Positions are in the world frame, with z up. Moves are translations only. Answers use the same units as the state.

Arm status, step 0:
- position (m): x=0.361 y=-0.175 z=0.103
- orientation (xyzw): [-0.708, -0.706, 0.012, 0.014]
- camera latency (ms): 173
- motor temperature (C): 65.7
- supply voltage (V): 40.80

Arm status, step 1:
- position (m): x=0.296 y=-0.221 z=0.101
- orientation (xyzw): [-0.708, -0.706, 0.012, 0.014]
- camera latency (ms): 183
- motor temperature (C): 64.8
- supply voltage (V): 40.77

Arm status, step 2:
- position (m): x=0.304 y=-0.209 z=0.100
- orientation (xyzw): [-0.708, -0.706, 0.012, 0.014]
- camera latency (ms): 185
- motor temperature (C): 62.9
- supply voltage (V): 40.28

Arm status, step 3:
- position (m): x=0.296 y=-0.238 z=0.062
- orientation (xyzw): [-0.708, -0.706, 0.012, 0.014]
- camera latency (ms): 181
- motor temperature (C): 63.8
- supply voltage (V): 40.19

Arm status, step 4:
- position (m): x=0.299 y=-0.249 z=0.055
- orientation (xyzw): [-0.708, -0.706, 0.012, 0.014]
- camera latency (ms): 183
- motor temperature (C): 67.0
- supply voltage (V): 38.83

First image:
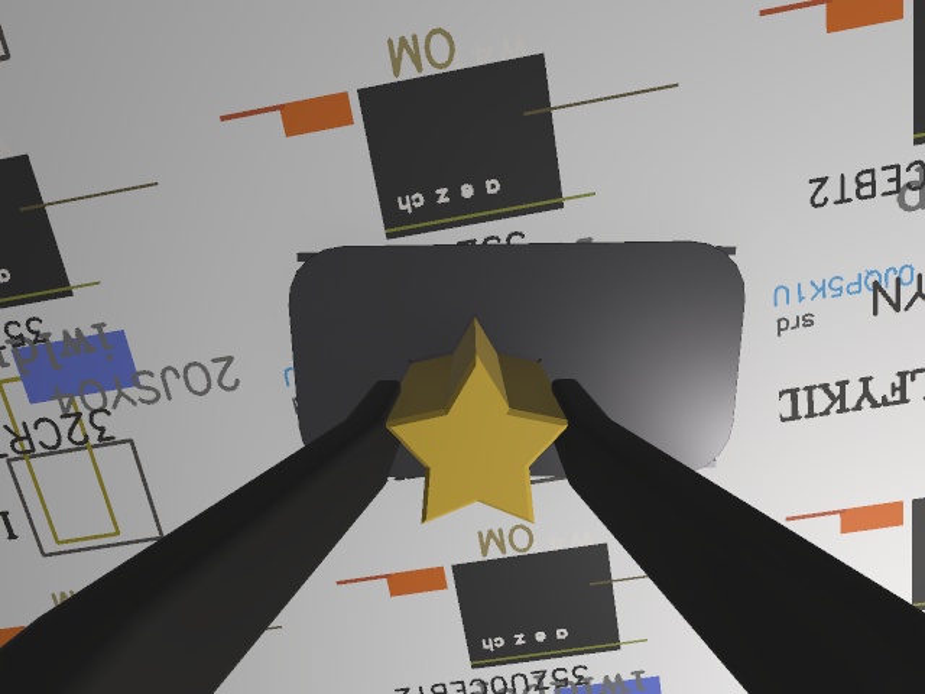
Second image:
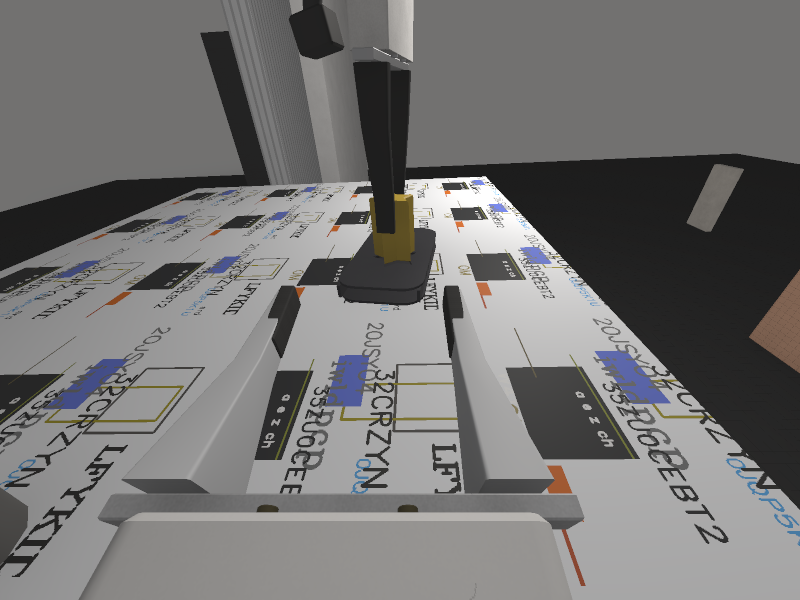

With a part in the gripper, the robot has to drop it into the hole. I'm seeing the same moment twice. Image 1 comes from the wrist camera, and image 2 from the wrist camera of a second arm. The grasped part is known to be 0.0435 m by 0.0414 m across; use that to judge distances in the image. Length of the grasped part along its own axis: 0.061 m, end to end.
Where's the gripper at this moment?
x=0.299 y=-0.249 z=0.055
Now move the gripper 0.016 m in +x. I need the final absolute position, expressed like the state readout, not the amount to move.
x=0.315 y=-0.249 z=0.055
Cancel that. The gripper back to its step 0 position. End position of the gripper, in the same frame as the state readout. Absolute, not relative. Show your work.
Now at x=0.299 y=-0.249 z=0.055
Move by x=0.062 y=0.074 z=0.048
x: 0.299 + 0.062 = 0.361
y: -0.249 + 0.074 = -0.175
z: 0.055 + 0.048 = 0.103
Final answer: x=0.361 y=-0.175 z=0.103
